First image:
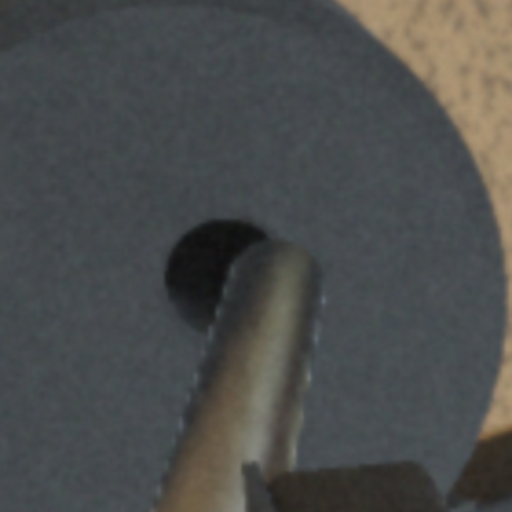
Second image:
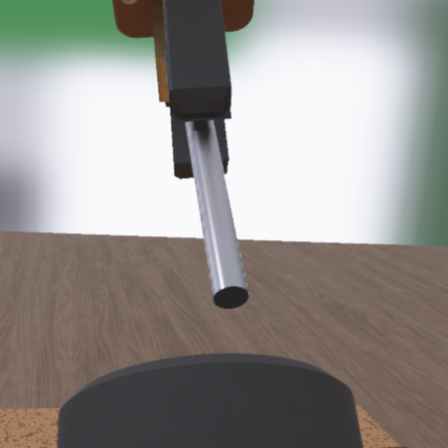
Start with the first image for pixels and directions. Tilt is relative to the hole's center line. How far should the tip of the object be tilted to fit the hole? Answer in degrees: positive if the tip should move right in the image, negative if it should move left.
-11°
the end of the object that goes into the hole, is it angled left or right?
right
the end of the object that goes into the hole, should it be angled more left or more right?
left
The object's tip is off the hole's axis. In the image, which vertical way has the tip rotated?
Up
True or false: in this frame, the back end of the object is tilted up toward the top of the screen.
False
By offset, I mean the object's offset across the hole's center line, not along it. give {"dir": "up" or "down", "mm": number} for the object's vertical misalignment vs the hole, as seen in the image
{"dir": "up", "mm": 3.3}
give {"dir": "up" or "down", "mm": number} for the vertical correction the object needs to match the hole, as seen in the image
{"dir": "down", "mm": 3.3}
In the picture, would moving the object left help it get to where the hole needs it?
Yes
